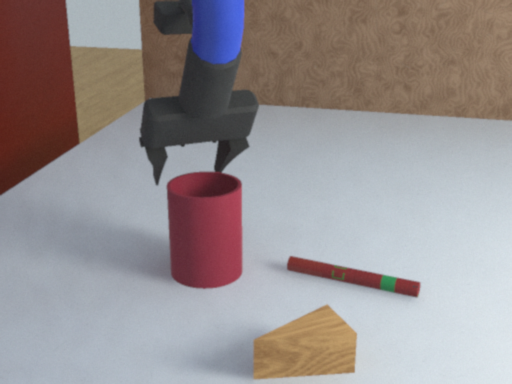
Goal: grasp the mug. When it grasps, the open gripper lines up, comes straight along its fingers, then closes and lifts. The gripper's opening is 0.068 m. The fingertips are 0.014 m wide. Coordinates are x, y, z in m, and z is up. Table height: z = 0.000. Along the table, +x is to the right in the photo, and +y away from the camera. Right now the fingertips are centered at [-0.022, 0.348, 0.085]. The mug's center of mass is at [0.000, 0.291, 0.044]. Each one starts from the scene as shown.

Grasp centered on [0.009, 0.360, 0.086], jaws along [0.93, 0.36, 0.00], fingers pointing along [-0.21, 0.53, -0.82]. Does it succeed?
No.

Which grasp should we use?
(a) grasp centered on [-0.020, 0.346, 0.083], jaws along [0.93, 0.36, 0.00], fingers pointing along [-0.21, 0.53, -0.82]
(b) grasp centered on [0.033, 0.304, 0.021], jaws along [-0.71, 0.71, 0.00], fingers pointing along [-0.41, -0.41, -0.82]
(a)

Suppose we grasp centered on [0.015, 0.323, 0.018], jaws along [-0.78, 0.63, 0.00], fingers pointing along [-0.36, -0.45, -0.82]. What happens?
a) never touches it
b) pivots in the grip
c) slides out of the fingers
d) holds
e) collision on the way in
e
